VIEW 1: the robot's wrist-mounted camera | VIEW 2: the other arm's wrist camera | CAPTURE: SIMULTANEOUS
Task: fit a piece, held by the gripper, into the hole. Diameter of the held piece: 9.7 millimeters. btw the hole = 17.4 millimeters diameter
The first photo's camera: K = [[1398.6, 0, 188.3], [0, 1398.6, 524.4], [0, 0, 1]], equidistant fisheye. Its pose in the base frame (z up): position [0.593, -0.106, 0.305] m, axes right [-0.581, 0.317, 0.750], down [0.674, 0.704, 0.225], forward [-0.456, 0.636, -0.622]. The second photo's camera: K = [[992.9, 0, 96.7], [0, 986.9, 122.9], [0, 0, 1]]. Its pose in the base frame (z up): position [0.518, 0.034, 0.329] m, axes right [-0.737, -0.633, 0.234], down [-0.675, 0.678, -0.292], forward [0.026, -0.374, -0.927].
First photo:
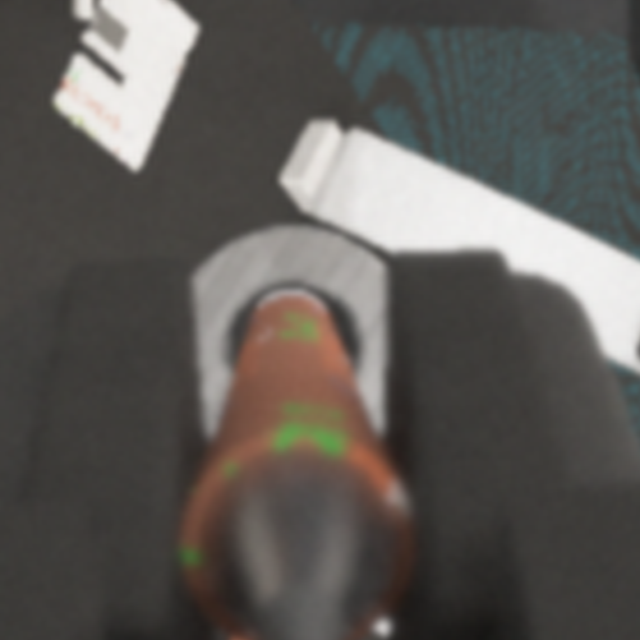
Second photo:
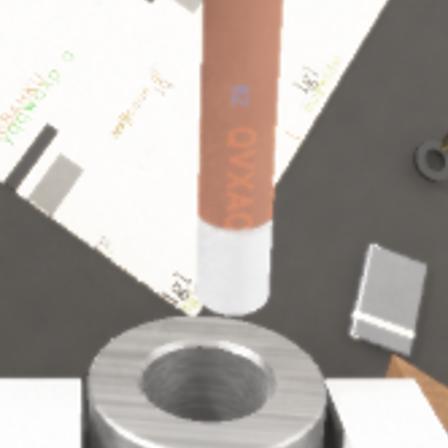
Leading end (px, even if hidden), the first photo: (290, 327)
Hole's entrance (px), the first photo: (292, 349)
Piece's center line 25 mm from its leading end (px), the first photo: (291, 346)
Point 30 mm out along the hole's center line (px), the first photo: (294, 375)
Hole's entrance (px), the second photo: (205, 377)
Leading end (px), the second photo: (230, 300)
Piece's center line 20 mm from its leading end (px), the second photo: (236, 163)
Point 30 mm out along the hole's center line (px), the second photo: (211, 178)
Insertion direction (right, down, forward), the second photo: [0.01, 0.93, 0.36]
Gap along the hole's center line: 11.1 mm
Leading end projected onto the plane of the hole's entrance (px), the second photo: (228, 369)
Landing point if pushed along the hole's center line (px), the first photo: (290, 321)
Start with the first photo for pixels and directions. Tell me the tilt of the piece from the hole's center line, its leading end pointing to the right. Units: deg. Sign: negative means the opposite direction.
0
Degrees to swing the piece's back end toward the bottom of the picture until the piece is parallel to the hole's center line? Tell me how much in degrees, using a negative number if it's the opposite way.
0
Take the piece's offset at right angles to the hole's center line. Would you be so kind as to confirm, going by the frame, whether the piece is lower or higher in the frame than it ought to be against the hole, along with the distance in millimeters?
Higher, 3.7 mm
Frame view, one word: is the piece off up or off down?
up
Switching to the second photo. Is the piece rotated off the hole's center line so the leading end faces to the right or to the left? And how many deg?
0 degrees
